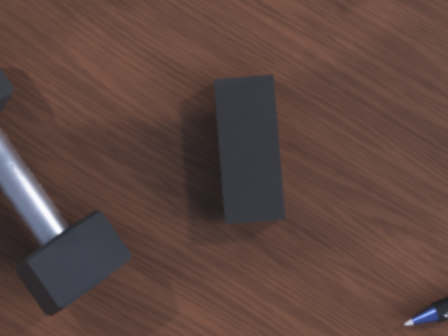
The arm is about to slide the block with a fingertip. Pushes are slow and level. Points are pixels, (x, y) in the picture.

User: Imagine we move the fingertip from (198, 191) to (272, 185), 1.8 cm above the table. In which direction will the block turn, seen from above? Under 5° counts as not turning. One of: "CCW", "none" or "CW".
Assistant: CCW
